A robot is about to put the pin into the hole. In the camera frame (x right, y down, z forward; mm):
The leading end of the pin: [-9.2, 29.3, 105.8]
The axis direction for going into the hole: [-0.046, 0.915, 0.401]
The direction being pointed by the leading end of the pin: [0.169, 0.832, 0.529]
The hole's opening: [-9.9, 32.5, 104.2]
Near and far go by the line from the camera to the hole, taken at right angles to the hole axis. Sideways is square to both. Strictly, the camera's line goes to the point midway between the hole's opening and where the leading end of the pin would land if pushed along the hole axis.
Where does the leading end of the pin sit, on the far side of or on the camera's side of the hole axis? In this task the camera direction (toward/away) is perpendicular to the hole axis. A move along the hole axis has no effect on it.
far side
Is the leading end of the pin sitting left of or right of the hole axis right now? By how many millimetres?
1 mm right
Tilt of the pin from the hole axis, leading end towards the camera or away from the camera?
away
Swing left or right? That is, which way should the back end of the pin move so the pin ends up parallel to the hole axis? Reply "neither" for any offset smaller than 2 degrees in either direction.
right
